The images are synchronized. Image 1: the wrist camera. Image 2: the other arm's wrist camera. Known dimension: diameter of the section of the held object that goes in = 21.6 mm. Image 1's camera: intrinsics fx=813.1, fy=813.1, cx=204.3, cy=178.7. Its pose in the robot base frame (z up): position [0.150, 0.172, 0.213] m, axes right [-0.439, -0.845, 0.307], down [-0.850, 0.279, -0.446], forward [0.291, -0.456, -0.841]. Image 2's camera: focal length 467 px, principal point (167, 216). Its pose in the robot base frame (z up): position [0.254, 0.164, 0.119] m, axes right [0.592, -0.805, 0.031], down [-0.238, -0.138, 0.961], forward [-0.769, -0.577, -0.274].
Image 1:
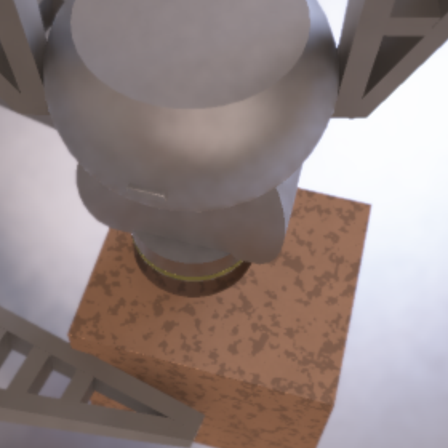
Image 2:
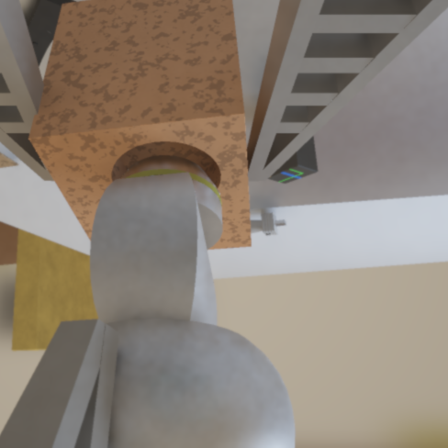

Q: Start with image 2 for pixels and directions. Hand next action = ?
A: It's lined up and straight, so slide it straight in.
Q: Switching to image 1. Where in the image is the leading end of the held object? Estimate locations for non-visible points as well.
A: (194, 239)
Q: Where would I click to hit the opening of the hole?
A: (194, 240)
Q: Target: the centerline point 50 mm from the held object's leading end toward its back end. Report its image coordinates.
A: (191, 42)
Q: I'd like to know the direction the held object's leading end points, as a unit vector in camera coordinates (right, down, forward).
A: [0.00, 0.55, 0.83]
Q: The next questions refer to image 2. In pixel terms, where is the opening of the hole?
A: (166, 179)
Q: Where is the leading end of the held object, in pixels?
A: (165, 183)
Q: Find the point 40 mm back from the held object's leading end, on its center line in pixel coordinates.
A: (160, 390)
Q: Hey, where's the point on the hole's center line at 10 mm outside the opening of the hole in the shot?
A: (165, 220)
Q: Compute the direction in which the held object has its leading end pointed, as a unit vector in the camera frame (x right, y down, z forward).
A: [0.02, -0.83, 0.56]
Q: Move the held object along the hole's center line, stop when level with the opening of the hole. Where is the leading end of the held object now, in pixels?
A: (165, 179)
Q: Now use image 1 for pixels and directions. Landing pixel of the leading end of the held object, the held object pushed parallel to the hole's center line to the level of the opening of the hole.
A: (194, 241)
